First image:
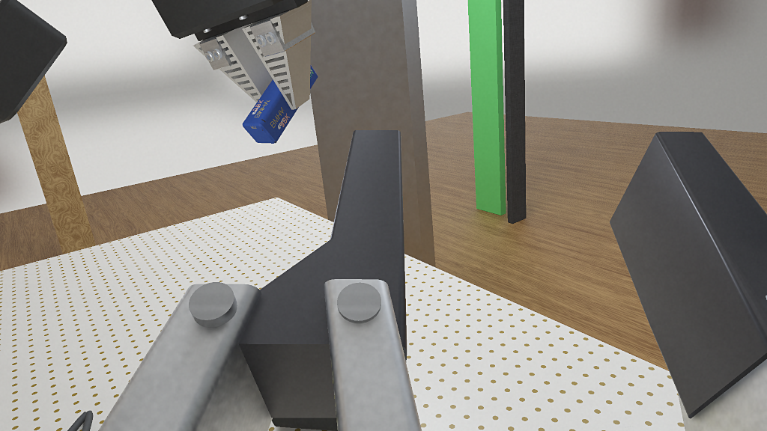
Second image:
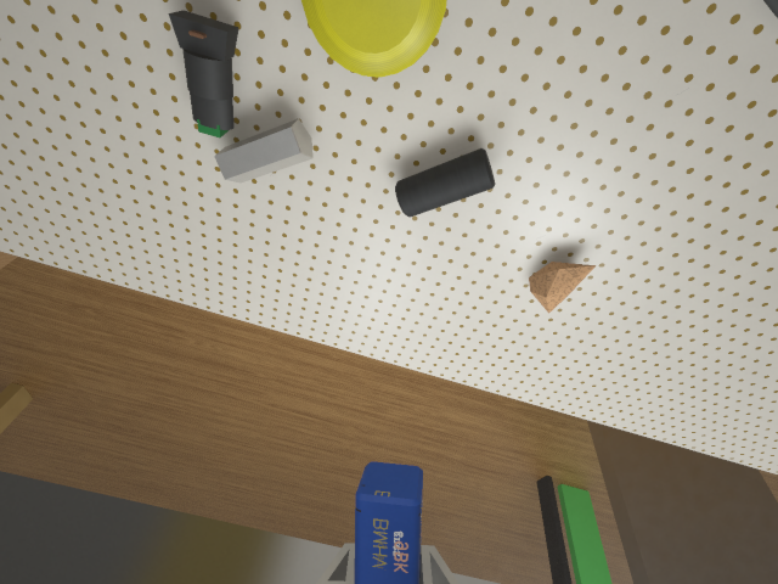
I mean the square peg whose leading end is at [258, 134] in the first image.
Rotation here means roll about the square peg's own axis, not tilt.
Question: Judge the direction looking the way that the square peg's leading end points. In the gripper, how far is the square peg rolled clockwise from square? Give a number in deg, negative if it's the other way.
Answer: -7
